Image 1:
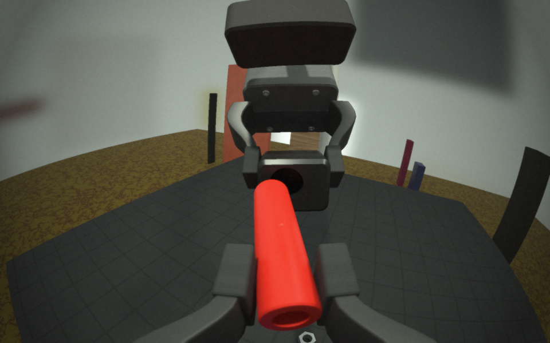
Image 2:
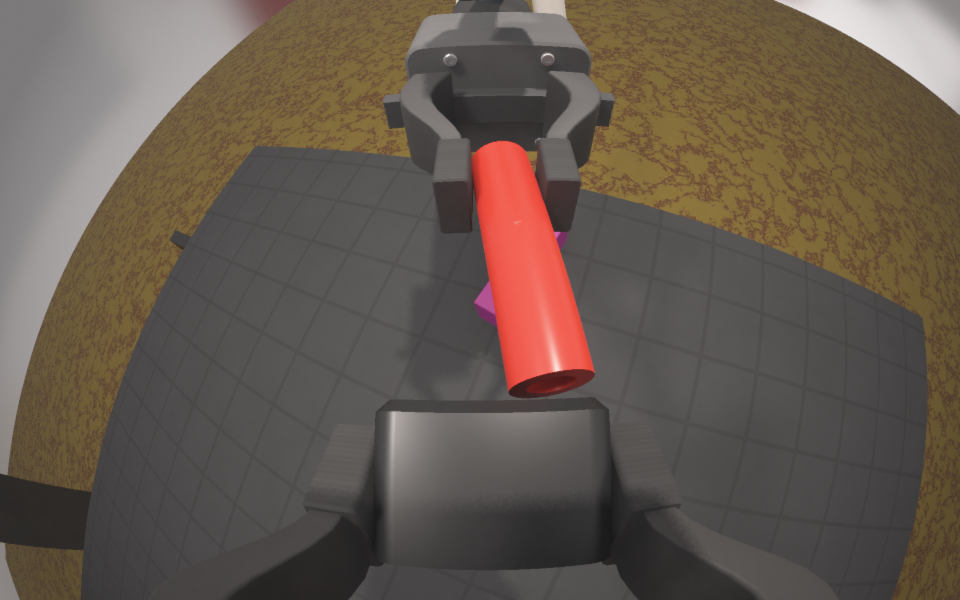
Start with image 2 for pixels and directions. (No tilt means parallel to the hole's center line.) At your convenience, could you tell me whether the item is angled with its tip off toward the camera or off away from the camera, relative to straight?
Toward
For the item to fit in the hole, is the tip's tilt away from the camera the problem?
No
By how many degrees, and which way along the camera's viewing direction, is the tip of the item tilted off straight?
8° toward the camera
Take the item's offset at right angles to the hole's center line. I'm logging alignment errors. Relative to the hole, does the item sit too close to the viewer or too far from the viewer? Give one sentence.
It sits too far from the viewer.
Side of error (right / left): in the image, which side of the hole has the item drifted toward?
Right
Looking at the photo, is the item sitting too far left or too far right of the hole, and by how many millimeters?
Too far right, 7.4 mm
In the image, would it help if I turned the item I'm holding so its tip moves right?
No
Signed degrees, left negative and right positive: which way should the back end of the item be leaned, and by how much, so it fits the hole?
+9°
